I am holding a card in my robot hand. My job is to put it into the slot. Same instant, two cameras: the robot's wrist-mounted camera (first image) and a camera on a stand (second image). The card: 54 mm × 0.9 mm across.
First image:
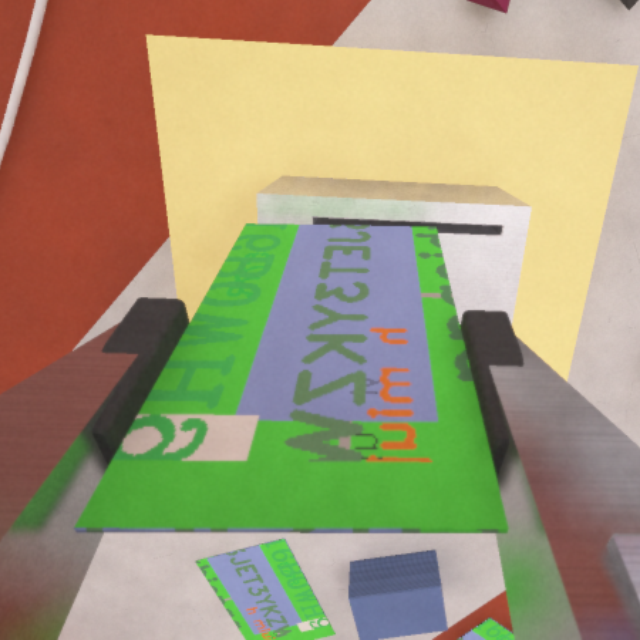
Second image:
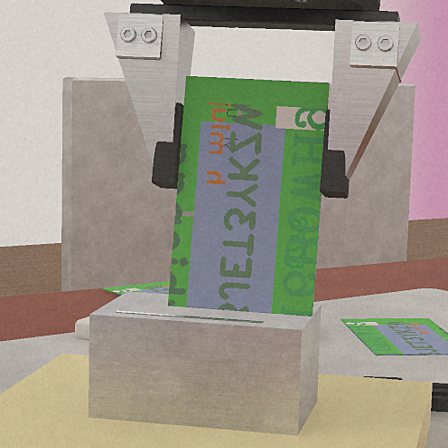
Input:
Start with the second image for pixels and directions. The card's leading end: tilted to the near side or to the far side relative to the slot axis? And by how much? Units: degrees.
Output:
Near side, 12°
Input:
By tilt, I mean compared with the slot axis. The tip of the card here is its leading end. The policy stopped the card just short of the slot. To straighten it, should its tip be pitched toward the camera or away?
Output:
Its tip should be pitched away from the camera.
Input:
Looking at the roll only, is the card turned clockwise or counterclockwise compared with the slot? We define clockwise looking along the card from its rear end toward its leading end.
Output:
Counterclockwise
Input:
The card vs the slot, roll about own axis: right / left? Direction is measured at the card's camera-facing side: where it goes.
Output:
Right
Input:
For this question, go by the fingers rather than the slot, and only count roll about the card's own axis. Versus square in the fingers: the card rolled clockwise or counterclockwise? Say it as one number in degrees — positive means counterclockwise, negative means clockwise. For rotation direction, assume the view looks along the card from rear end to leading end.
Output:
2
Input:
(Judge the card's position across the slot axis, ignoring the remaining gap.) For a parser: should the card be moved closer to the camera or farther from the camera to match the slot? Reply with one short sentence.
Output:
It should be moved farther from the camera.
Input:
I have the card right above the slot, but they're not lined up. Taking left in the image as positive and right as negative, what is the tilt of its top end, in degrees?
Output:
-3°
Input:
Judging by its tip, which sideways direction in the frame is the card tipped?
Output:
Left
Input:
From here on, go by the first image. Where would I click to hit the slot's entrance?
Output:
(408,226)
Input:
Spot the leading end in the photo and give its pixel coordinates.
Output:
(341,226)
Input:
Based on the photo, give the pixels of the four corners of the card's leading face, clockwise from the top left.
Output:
(251,223), (431,226), (431,229), (251,226)
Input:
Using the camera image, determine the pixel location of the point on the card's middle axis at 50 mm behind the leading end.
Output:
(323,341)
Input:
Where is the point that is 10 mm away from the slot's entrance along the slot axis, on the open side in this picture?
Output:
(410,235)
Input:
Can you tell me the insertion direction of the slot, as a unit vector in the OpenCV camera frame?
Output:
[-0.03, -0.35, 0.94]
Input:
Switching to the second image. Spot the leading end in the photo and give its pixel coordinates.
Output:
(239,311)
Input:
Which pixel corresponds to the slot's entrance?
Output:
(188,317)
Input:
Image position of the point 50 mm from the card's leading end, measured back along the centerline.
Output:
(250,175)
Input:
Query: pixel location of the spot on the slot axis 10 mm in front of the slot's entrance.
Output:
(189,290)
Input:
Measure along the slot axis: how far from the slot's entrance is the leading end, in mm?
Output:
3.6 mm
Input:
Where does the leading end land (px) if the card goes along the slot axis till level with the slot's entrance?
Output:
(239,320)
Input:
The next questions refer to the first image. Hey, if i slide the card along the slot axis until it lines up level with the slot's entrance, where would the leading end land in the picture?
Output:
(342,223)
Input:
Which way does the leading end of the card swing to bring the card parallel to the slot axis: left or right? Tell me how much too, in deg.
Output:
Left, 1°
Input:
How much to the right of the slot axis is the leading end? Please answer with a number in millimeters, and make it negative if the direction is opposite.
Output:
-19.3
